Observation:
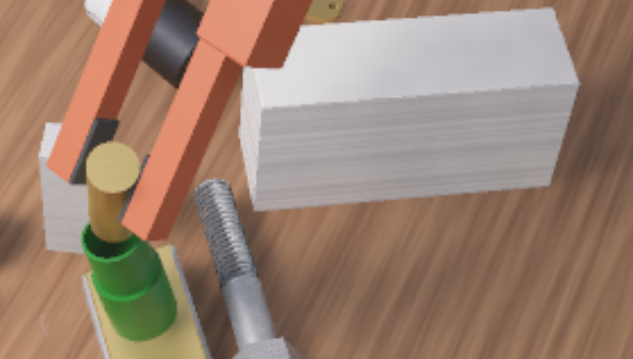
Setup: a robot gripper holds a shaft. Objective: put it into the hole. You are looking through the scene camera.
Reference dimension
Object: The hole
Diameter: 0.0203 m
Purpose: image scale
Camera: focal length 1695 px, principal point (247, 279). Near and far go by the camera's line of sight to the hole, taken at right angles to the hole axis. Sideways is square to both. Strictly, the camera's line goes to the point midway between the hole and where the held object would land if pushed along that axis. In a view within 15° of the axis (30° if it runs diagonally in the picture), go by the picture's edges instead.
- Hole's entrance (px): (111, 234)
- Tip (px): (114, 218)
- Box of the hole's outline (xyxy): [84, 211, 138, 258]
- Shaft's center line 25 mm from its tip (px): (113, 196)
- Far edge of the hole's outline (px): (103, 214)
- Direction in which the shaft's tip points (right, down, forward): [-0.07, 0.27, 0.96]
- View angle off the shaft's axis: 18°
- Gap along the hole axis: 7.4 mm
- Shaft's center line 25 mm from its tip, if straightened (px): (97, 177)

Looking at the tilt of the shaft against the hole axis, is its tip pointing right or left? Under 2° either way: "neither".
Left

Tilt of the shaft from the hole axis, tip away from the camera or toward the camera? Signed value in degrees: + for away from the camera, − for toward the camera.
21

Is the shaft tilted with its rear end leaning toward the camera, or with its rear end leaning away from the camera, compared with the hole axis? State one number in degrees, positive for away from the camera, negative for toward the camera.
-21
